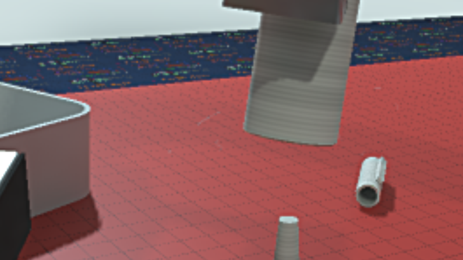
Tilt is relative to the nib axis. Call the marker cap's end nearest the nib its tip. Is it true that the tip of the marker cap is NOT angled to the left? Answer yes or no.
no
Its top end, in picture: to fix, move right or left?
left
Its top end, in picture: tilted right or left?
right
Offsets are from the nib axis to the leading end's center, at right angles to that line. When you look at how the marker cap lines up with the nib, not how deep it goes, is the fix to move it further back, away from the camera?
Yes
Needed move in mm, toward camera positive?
-2.6 mm
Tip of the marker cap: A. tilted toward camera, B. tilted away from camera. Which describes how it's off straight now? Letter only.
A
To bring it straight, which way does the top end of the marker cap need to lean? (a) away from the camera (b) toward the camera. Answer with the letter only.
b
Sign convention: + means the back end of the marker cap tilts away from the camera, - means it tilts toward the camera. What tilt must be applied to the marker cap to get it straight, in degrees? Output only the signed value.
-10
